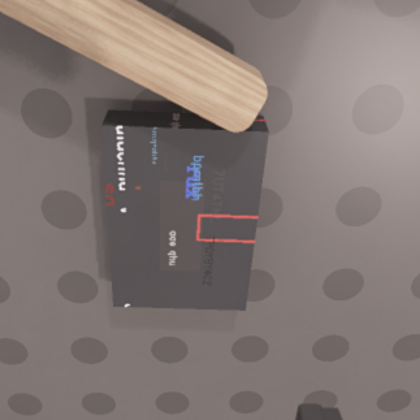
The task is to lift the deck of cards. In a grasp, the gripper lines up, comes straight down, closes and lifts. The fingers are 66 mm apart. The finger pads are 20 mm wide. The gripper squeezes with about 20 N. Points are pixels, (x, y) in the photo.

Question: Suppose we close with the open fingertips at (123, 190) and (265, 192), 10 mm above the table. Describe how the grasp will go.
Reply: A finger hits the deck of cards on the way in.
